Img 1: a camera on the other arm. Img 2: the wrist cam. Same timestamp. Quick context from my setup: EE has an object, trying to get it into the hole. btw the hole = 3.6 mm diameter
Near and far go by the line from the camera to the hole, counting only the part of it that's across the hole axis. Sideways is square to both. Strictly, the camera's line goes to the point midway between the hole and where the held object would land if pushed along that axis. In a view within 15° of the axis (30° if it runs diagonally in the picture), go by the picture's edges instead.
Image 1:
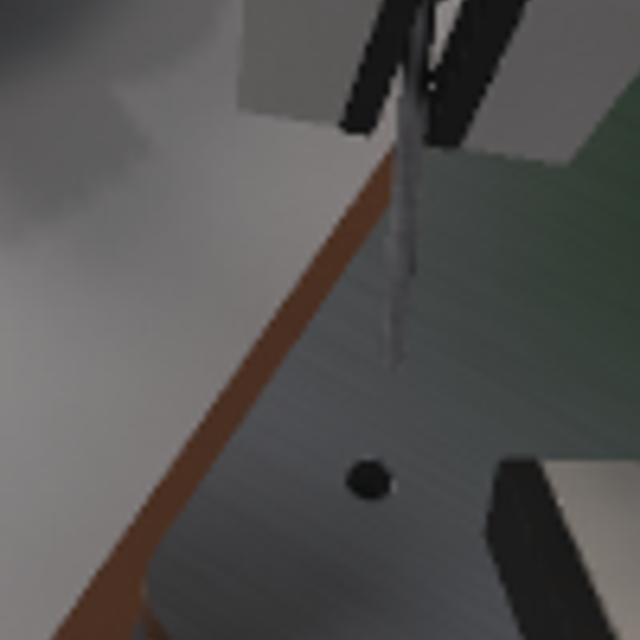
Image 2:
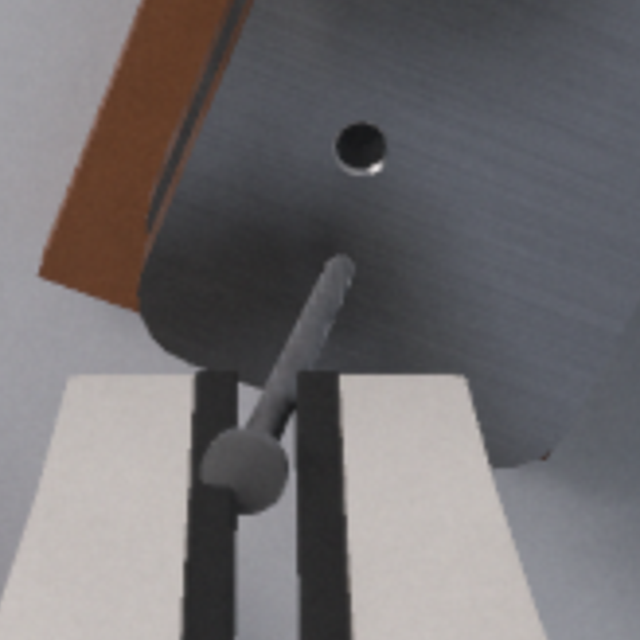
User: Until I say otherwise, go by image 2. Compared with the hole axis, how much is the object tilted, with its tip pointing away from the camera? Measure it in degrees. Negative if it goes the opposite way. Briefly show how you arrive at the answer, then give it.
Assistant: Tip at (345, 257)
30 mm back along its center line: (269, 419)
If it were straight, that would be at (365, 496)
The difference has a component of 79.0 px nearer to the camera
At about 17.0 px/mm, that's 79.0 / 17.0 = 4.6 mm
Its rear end leans asin(4.6 / 30) = 9° that way, so its tip points further from the camera
=> 9
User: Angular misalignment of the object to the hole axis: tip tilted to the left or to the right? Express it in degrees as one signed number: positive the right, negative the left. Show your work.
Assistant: Tip at (345, 257)
30 mm back along its center line: (269, 419)
If it were straight, that would be at (365, 496)
The difference has a component of 87.1 px to the left
At about 19.52 px/mm, that's 87.1 / 19.52 = 4.5 mm
Its rear end leans asin(4.5 / 30) = 9° that way, so its tip points to the right
=> 9
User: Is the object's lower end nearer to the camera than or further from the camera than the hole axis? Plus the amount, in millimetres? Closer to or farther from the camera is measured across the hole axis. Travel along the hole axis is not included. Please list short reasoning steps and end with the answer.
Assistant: Image 2: tip at (345, 257), hole at (361, 148)
Image 1: tip at (392, 376), hole at (370, 478)
Let g be the gap along the axis, d the offset away from image 2's camera, and s the offset to the right in image 2
s ≈ -1.7 mm
In image 2 it looks 6.9 mm out along the axis: 0.36 g + 0.93 d + 0.01 s = 6.9
In image 1 it looks 7.5 mm out along the axis: 0.49 g - 0.82 d + 0.3 s = 7.5
Solving: g = 17.5 mm, d = 0.7 mm
=> 0.7 mm further
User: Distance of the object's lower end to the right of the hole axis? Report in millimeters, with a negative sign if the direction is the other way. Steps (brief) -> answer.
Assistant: Tip at (345, 257), hole at (361, 148)
Gap along the axis ≈ 17.4 mm
Pushed straight in, it lands at (337, 158)
Its miss has a component of 24.2 px to the left
Scale that way ≈ 13.98 px/mm
Offset = 24.2 / 13.98 = 1.7 mm
=> -1.7
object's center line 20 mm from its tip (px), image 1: (407, 182)
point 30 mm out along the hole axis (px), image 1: (456, 277)
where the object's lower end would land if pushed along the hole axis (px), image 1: (348, 483)
